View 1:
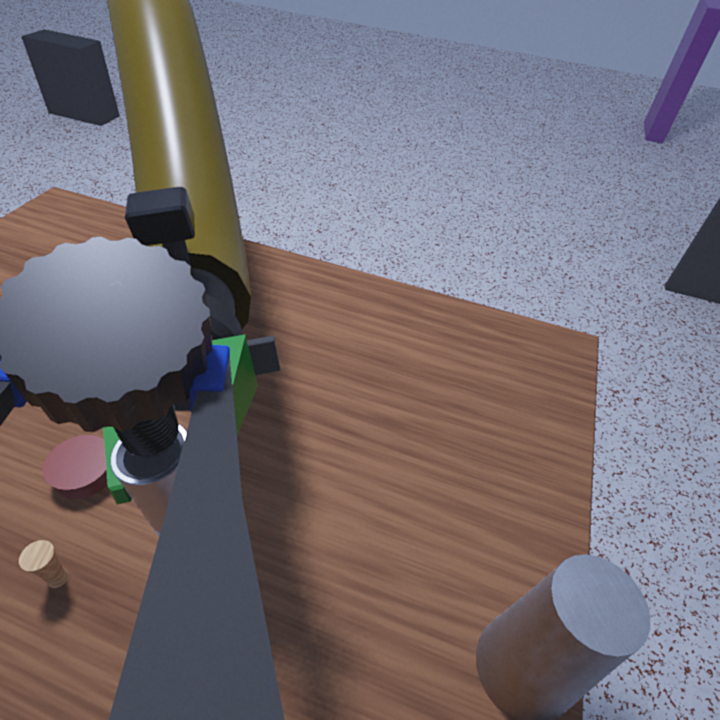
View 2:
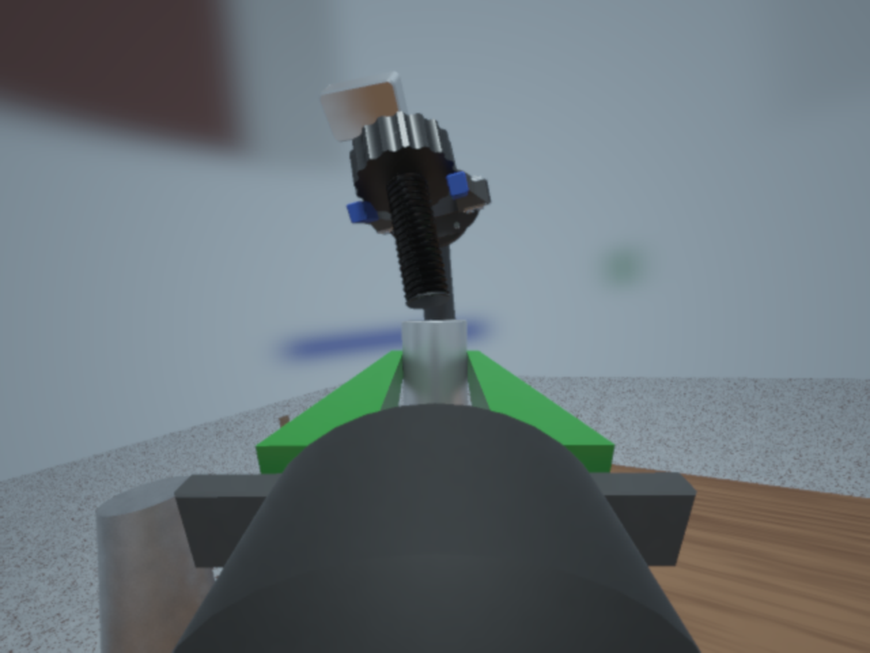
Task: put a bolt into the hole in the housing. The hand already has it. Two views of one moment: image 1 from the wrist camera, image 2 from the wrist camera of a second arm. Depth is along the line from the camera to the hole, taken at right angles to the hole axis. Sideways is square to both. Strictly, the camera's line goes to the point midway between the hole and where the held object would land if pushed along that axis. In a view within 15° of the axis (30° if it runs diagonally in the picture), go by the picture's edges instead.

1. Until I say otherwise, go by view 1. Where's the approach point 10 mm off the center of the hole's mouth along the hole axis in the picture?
(141, 434)
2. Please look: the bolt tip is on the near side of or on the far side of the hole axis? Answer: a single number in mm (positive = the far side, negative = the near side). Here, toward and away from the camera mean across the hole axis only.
1
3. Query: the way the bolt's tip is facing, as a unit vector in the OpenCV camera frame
[-0.19, 0.51, 0.84]
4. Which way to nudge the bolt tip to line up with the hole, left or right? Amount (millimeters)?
left, 3 mm
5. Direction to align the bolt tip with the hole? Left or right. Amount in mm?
left, 3 mm
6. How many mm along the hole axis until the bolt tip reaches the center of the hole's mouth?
8 mm
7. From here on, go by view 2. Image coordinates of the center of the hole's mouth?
(434, 320)
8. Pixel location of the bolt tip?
(428, 302)
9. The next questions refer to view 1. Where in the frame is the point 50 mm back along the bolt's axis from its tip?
(123, 362)
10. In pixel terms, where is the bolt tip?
(150, 432)
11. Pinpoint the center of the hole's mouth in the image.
(150, 450)
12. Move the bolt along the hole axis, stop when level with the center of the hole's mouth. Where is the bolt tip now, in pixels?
(157, 444)
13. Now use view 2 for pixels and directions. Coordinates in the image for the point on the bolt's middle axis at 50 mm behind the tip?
(409, 199)
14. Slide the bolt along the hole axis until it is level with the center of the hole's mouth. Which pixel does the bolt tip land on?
(428, 320)
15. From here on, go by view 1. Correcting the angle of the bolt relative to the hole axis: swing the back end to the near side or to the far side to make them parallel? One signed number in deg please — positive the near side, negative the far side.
-17
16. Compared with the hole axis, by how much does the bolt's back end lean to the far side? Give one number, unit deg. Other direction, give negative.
-17
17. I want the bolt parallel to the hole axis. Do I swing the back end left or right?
left
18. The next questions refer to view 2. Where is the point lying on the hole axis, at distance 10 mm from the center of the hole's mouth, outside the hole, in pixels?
(433, 297)
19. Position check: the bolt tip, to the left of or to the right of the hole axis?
left
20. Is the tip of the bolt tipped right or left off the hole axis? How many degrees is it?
right, 9°
